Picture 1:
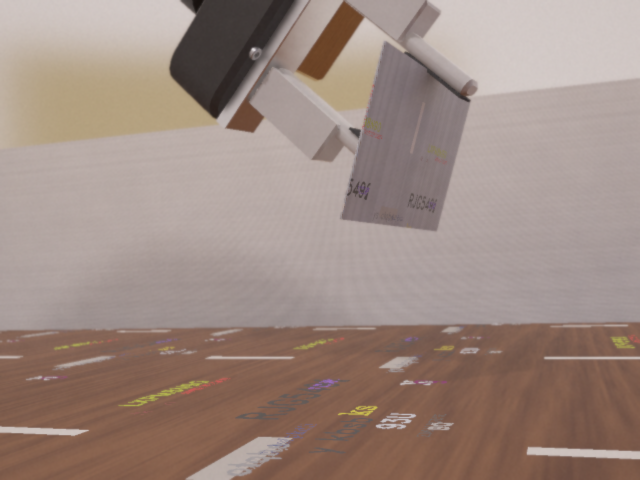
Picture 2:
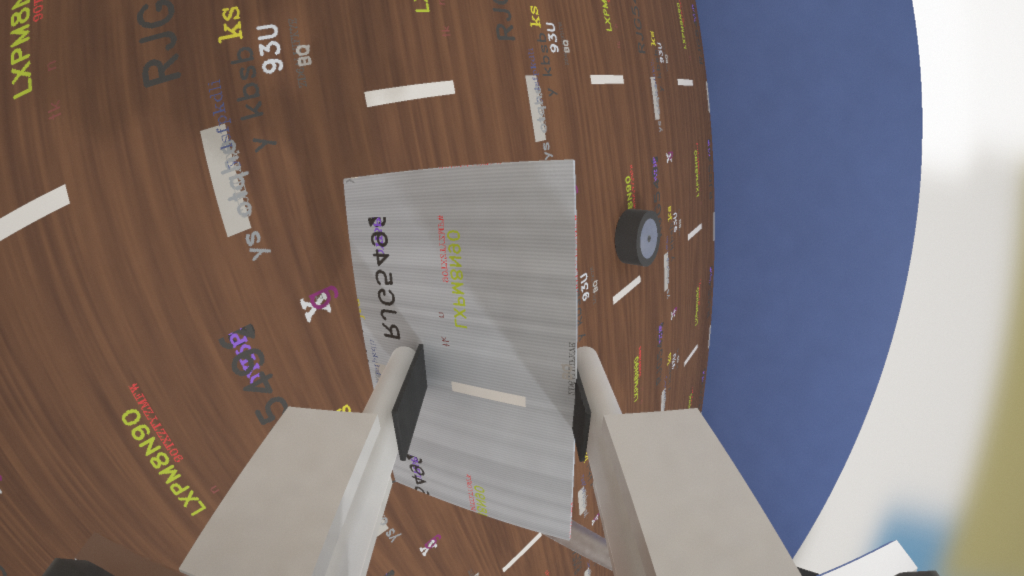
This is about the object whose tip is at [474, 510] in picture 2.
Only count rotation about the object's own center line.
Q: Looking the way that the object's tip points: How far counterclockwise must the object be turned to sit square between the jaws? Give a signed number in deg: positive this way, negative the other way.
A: 27
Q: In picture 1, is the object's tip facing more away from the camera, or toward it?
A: Toward
